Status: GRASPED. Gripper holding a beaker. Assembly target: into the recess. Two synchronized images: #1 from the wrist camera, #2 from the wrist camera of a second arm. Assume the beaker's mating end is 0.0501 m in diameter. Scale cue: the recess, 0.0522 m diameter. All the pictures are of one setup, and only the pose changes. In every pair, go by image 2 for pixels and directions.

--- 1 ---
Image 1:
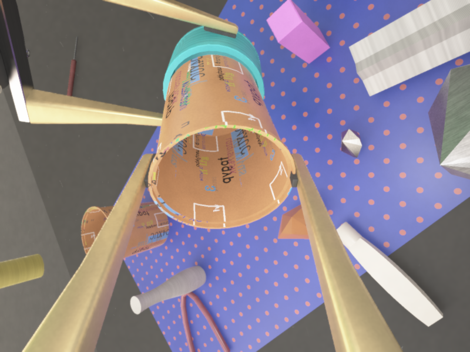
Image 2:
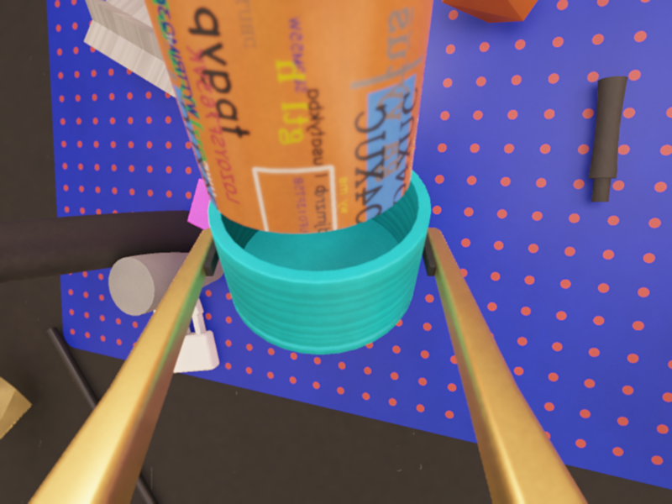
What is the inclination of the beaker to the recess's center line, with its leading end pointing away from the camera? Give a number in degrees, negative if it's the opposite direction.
-6

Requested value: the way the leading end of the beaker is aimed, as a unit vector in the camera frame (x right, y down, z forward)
[0.04, 0.76, 0.65]

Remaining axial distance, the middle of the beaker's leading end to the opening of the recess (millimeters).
8.7 mm

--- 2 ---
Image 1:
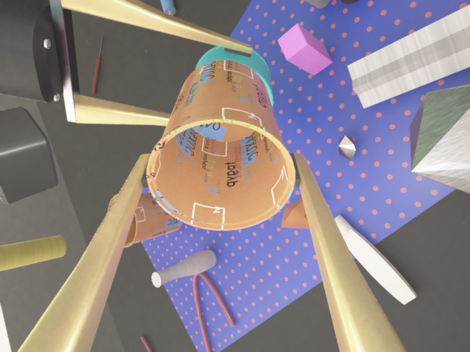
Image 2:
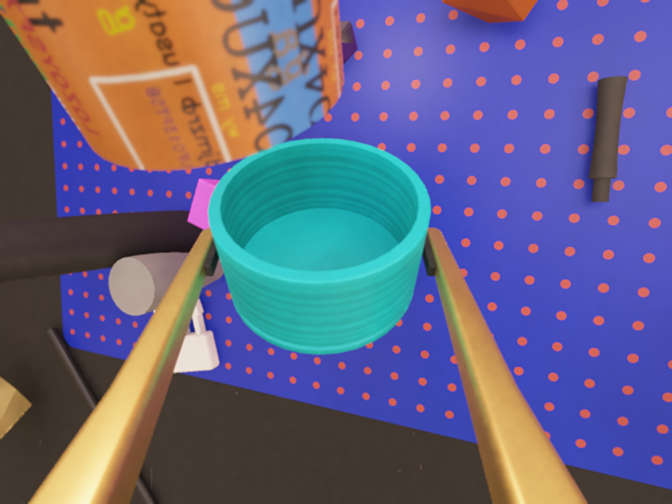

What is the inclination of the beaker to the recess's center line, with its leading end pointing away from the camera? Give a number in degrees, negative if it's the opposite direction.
-2

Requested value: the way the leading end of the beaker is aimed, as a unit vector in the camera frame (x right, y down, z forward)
[0.12, 0.69, 0.72]

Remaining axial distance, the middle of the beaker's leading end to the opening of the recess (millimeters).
31.5 mm
